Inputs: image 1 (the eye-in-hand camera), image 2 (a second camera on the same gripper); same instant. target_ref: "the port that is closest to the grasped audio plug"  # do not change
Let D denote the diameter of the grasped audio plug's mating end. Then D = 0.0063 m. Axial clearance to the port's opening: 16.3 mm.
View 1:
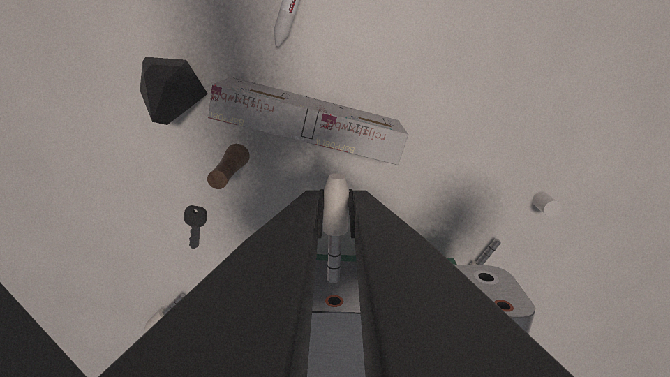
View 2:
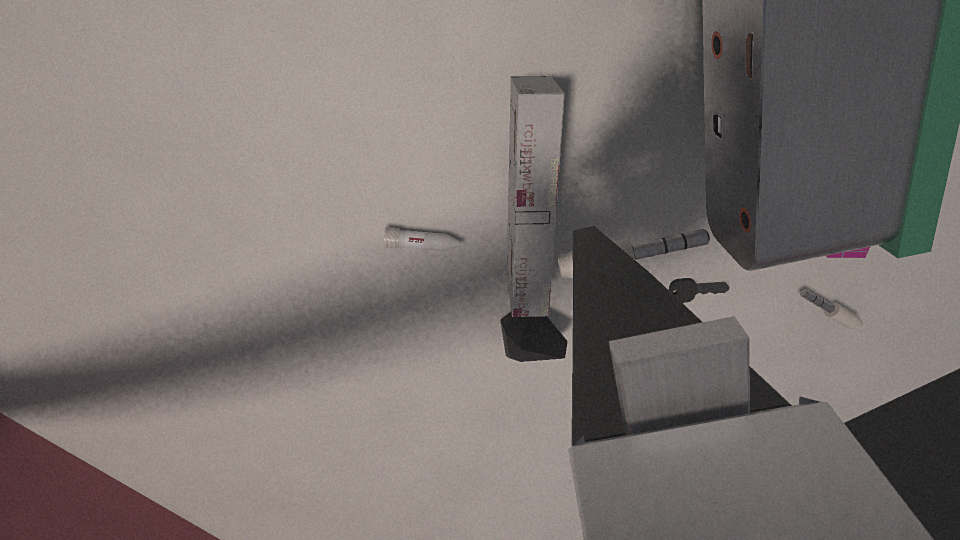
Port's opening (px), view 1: [334, 301]
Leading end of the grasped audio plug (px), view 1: [333, 280]
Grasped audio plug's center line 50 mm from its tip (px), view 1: [336, 192]
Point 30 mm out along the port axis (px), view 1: [336, 253]
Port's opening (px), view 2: [745, 220]
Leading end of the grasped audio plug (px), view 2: [707, 236]
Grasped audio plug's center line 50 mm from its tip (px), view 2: [580, 263]
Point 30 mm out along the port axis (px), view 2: [668, 236]
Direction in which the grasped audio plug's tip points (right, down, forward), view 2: [0.97, -0.21, -0.08]
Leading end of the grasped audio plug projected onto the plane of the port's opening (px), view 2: [750, 227]
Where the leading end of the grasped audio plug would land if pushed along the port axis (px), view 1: [332, 306]
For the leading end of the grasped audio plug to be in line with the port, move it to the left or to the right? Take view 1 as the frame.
Right
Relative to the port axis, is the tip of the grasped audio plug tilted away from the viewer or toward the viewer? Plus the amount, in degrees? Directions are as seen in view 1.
0 deg
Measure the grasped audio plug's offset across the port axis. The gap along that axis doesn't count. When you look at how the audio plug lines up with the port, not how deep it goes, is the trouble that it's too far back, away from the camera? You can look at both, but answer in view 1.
No
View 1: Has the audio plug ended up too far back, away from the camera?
No
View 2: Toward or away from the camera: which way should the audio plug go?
Away from the camera
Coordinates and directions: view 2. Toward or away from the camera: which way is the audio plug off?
Toward the camera
